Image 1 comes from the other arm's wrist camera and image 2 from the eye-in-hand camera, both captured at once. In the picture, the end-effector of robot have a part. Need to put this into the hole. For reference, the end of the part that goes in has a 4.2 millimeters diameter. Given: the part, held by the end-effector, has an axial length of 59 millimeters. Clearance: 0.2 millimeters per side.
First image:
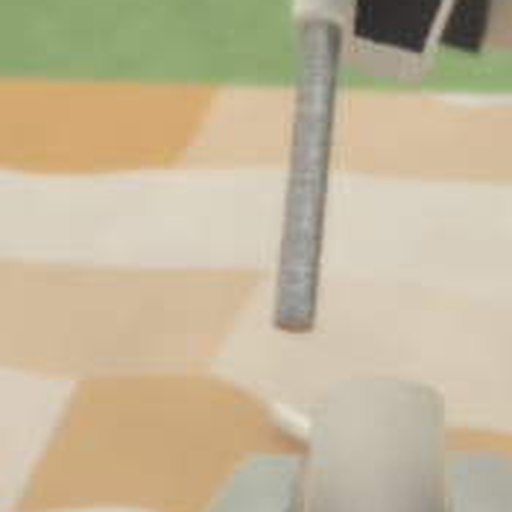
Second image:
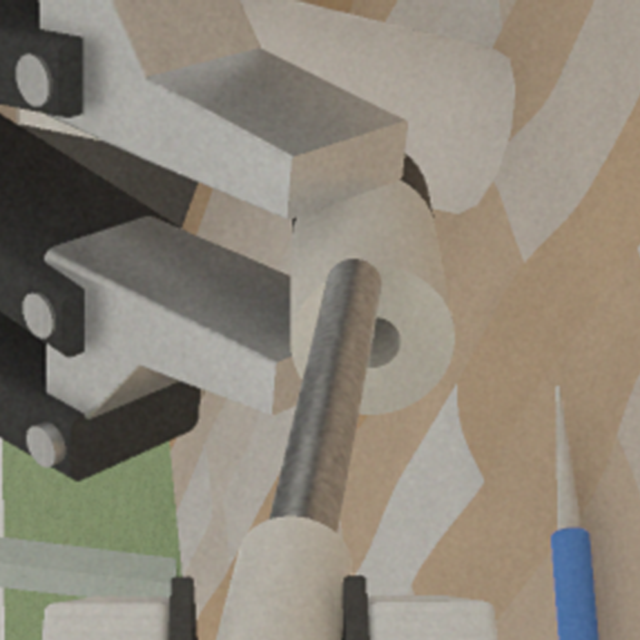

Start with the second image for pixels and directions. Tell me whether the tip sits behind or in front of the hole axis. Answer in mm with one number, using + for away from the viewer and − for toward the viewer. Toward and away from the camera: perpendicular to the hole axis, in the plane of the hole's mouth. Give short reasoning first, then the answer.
The second image: tip at (354, 284), hole at (372, 342)
The first image: tip at (293, 325), hole at (378, 406)
Let g be the gap along the axis, d the offset away from the second image's camera, and s the offset to the right in the second image
s ≈ -1.1 mm
In the second image it looks -4.4 mm out along the axis: 0.45 g + 0.89 d + 0.01 s = -4.4
In the first image it looks 7.9 mm out along the axis: 0.9 g - 0.06 d - 0.42 s = 7.9
Solving: g = 7.7 mm, d = -8.8 mm
Final answer: -8.8
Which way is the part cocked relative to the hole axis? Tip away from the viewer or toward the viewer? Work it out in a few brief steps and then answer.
Tip at (354, 284)
30 mm back along its center line: (304, 520)
If it were straight, that would be at (369, 498)
The difference has a component of 19.0 px away from the viewer
At about 14.26 px/mm, that's 19.0 / 14.26 = 1.3 mm
Its back end leans asin(1.3 / 30) = 2° that way, so its tip points toward the viewer
Final answer: toward
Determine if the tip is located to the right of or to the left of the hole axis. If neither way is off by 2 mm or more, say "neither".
neither
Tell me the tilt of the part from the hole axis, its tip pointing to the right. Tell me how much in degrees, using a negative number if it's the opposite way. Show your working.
Tip at (354, 284)
30 mm back along its center line: (304, 520)
If it were straight, that would be at (369, 498)
The difference has a component of 66.9 px to the left
At about 16.92 px/mm, that's 66.9 / 16.92 = 4.0 mm
Its back end leans asin(4.0 / 30) = 8° that way, so its tip points to the right
Final answer: +8
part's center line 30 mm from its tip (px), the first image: (319, 62)
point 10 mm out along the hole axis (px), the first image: (379, 317)
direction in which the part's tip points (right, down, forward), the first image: [-0.06, 0.96, -0.27]
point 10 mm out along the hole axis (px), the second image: (377, 401)
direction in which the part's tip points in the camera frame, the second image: [0.17, -0.63, 0.76]
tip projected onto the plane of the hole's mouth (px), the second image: (351, 243)
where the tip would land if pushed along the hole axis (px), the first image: (290, 395)
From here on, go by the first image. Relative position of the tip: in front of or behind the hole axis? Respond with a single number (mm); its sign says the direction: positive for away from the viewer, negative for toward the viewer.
-2.0
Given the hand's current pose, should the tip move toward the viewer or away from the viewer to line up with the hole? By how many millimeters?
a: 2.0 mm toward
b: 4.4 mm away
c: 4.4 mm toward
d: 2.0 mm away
d
